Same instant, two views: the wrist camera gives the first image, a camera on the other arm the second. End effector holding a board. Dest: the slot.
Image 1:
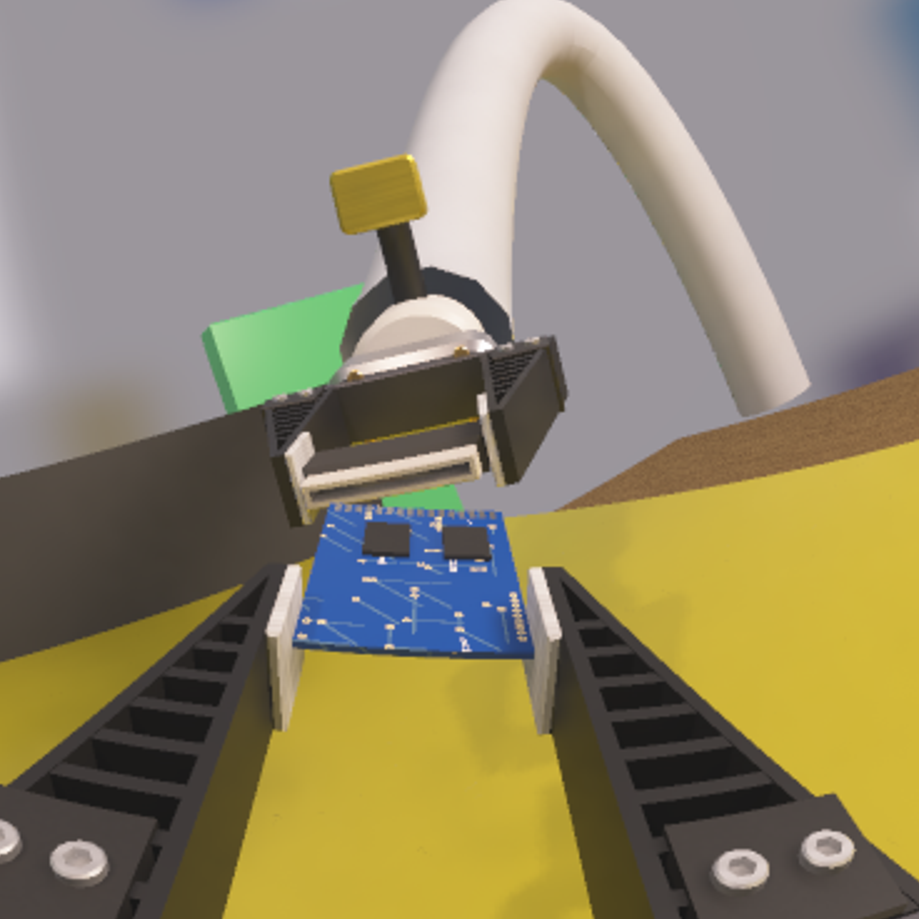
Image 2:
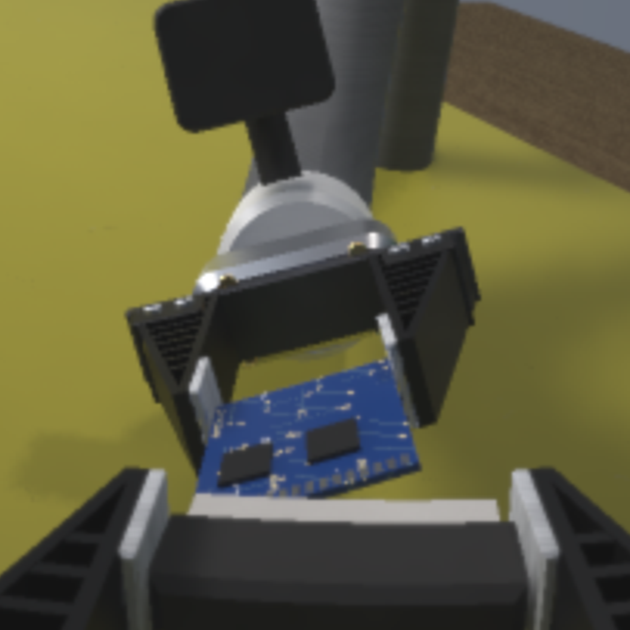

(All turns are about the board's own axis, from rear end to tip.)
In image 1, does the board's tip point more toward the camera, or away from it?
Away
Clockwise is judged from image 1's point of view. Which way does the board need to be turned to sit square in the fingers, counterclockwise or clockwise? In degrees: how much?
Counterclockwise, 3°
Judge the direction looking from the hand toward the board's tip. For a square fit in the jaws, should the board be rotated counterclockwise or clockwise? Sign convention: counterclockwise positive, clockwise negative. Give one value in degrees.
3
